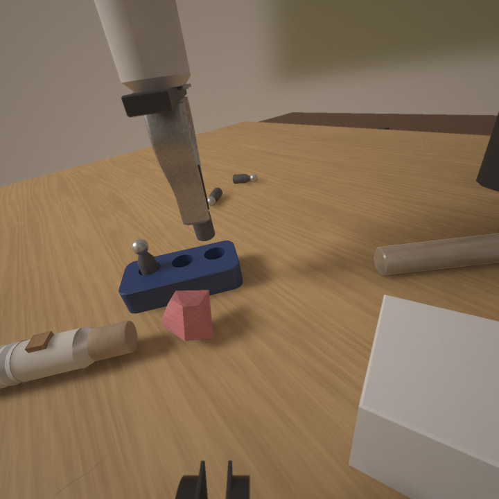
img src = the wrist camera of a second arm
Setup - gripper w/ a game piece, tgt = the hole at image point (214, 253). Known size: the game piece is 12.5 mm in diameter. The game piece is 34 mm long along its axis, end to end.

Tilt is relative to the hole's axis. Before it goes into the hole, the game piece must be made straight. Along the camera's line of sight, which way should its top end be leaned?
Away from the camera
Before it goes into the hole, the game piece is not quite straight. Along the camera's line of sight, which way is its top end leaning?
Toward the camera
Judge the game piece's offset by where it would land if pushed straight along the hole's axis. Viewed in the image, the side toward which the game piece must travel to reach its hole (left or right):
Right
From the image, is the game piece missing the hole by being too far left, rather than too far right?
Yes
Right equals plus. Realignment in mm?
3 mm
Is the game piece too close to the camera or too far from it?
Too close
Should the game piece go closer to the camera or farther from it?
Farther
